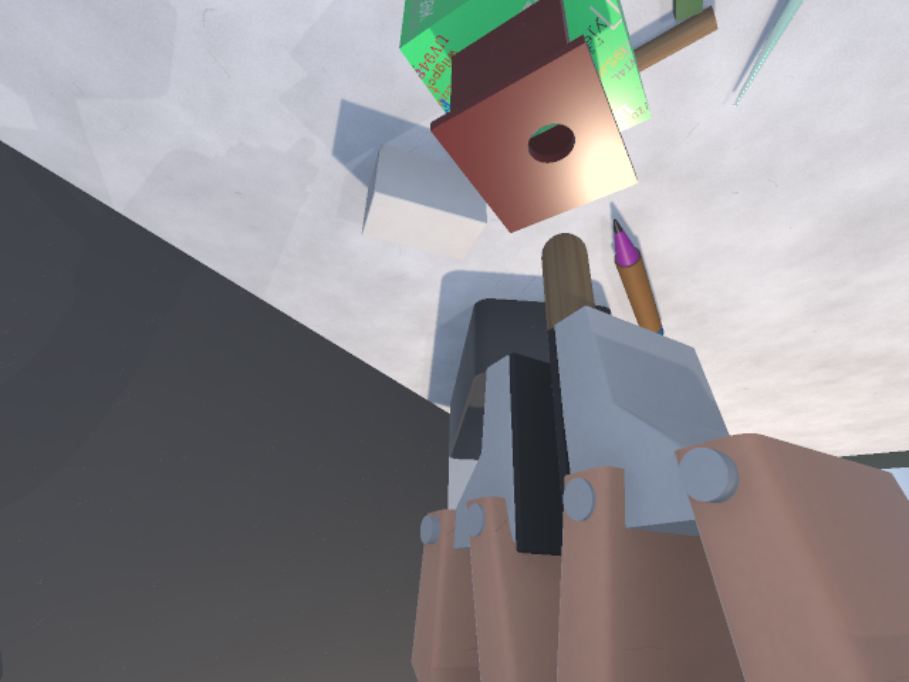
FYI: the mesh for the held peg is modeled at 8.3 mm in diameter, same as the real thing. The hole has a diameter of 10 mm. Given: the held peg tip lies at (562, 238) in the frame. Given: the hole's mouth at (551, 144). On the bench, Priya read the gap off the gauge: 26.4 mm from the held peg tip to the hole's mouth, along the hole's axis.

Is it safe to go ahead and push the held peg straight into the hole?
Yes. It's lined up and straight, so guide it straight in.
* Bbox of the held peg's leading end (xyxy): [552, 232, 572, 245]
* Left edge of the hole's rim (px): (528, 149)
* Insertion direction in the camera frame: [0.02, -0.89, 0.46]
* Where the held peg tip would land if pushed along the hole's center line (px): (551, 143)
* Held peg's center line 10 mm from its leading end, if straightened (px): (567, 282)
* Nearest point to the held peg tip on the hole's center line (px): (562, 239)
